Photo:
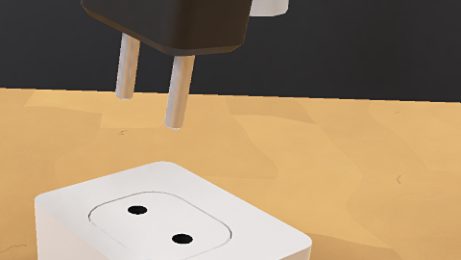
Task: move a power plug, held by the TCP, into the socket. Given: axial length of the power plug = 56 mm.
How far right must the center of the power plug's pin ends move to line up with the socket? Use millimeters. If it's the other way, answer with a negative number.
3.7

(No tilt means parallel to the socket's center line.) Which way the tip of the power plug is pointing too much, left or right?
It points too much to the left.
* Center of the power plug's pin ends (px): (147, 111)
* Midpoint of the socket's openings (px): (159, 223)
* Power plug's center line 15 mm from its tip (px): (156, 48)
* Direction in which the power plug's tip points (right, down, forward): [-0.15, 0.84, 0.52]
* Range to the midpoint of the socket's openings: 18.9 cm
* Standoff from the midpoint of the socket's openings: 29.7 mm
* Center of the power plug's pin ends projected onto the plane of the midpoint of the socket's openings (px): (145, 221)
